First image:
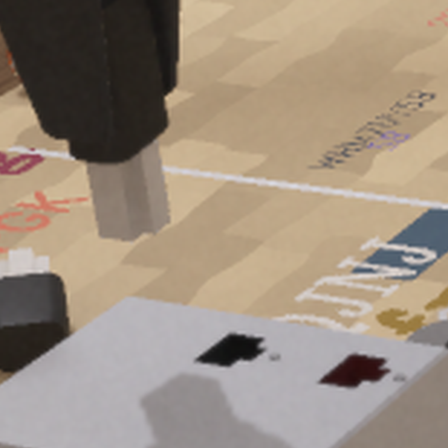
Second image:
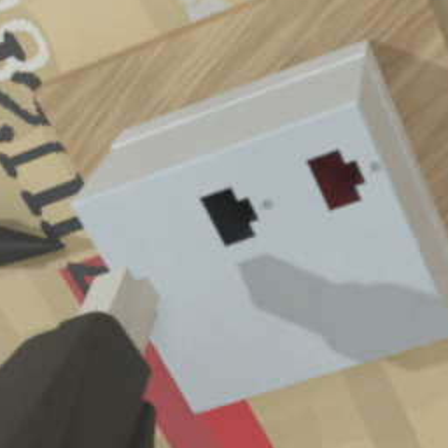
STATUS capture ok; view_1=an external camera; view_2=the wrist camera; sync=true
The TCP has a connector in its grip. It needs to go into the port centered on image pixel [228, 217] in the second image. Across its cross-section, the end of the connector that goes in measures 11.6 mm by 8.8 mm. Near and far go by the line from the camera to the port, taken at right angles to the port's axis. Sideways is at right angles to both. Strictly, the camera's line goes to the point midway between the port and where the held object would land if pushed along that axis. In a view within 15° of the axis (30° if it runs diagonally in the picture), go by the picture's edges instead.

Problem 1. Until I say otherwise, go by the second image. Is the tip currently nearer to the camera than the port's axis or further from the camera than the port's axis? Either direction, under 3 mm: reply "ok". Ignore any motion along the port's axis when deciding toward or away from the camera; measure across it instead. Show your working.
The second image: tip at x=127, y=294, port at x=228, y=217
The first image: tip at x=134, y=225, port at x=229, y=349
Let g be the gap along the axis, d the offset away from the second image's camera, and s the offset to the right in the second image
s ≈ -11.4 mm
In the second image it looks 19.6 mm out along the axis: 0.51 g + 0.86 d + 0.05 s = 19.6
In the first image it looks 21.8 mm out along the axis: 0.91 g - 0.07 d - 0.4 s = 21.8
Solving: g = 19.8 mm, d = 11.7 mm
Answer: further
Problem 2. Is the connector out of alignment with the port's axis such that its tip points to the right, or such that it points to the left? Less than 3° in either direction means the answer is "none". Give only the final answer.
left
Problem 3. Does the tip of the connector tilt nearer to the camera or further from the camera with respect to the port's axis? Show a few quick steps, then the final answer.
If it were straight, the connector would be seen about 37° from end-on
It's seen about 41° from end-on
Its tail end leans 41 - 37 = 4° further from the camera, so its tip points nearer to the camera
Answer: nearer
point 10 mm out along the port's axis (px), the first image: x=224, y=293
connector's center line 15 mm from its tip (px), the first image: x=120, y=141
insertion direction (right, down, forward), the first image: [0.05, 0.89, 0.45]
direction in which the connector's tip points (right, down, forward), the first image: [0.10, 0.85, 0.52]
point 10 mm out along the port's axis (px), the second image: x=218, y=242
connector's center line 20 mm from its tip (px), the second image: x=96, y=371
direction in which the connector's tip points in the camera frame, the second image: [0.01, -0.48, 0.88]
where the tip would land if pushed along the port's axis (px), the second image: x=155, y=240
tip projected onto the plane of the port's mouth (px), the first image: x=147, y=334
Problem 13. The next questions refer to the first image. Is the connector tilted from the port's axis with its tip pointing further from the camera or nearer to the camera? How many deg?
4° further
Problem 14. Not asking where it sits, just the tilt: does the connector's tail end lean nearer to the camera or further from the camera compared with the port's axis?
nearer
